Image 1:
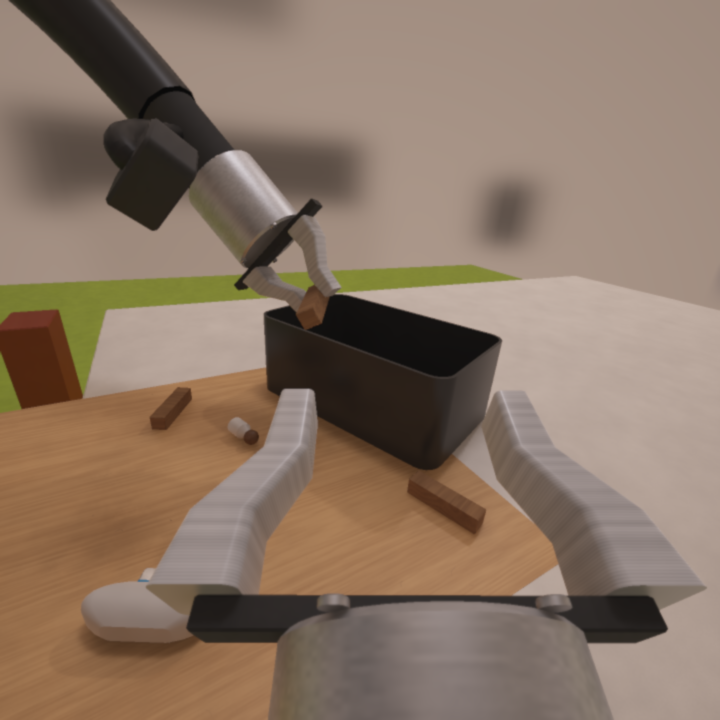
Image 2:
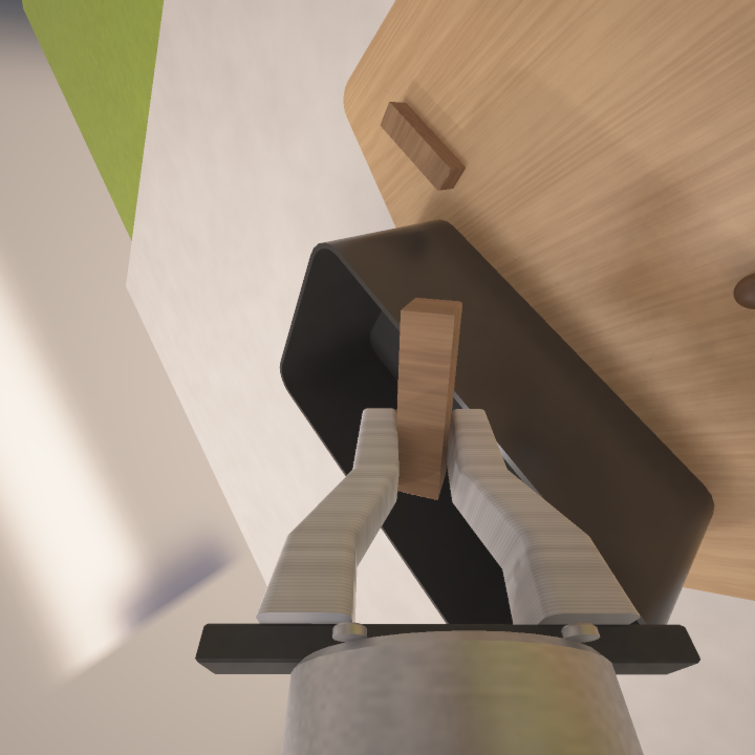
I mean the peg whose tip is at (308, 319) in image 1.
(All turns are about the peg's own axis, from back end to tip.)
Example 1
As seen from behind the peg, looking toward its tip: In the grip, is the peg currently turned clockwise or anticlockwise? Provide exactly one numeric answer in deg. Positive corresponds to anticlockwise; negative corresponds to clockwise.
19
